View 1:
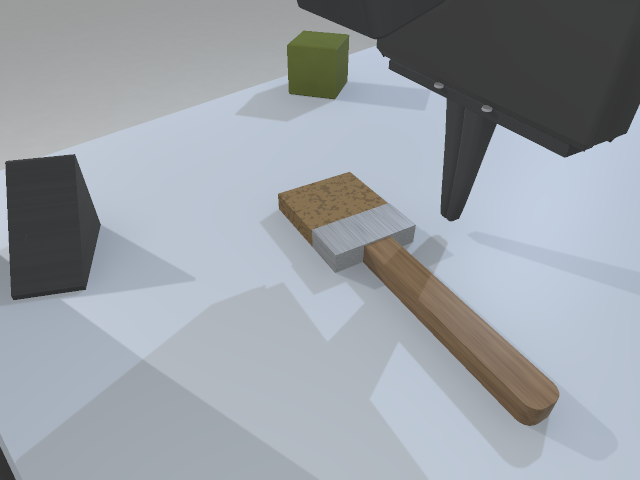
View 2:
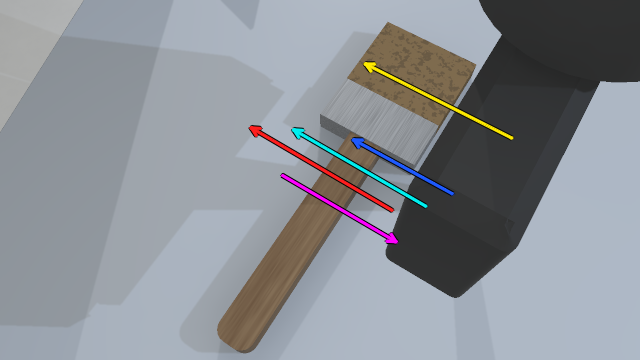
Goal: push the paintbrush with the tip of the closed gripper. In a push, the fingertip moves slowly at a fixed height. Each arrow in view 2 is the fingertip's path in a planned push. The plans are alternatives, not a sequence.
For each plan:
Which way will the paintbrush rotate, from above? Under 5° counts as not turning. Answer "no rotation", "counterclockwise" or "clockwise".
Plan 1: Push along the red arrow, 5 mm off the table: clockwise
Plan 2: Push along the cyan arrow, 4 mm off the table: clockwise
